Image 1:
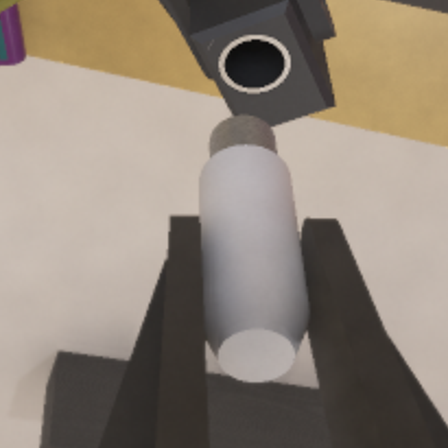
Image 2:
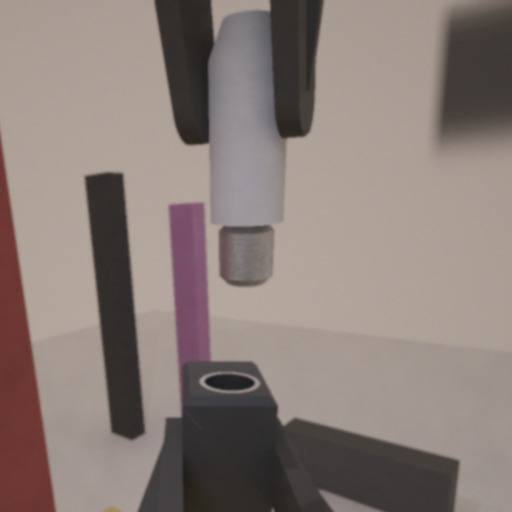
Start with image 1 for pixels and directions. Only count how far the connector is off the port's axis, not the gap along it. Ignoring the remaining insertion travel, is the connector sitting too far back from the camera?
No.

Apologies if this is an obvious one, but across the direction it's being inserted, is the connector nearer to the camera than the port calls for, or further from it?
nearer

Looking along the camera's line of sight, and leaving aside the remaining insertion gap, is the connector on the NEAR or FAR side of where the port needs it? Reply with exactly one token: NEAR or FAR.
NEAR

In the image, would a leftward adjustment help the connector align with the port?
No

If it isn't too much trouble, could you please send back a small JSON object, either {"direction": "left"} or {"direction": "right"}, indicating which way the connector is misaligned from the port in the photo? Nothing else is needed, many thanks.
{"direction": "left"}

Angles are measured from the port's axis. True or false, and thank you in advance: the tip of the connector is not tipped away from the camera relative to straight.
False
